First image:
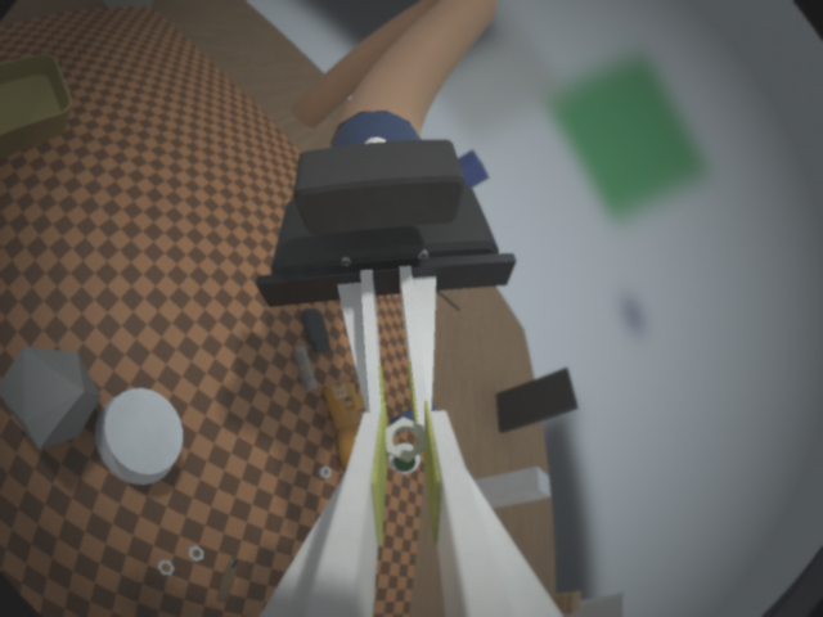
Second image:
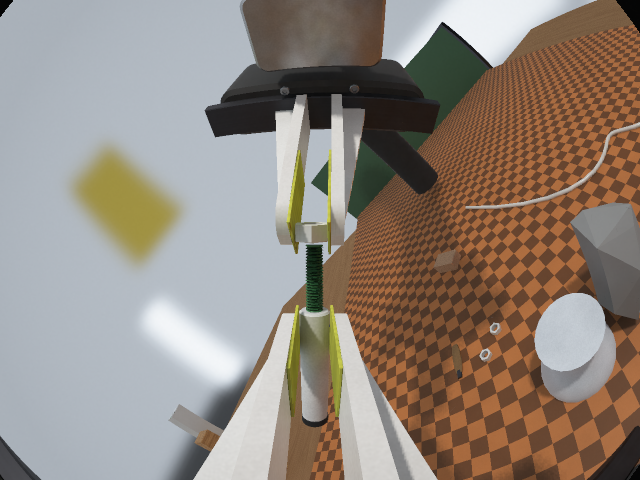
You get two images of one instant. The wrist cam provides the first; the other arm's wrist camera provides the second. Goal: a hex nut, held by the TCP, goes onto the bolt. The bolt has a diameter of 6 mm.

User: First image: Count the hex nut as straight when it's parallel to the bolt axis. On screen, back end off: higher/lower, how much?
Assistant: Higher, 8°
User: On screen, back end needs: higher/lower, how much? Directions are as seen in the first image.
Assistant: Lower, 8°
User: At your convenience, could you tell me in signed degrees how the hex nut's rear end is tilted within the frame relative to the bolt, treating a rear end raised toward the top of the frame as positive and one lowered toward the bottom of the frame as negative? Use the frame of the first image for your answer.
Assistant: +8°
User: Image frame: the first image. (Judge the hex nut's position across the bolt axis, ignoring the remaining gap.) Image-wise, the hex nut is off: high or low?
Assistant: High
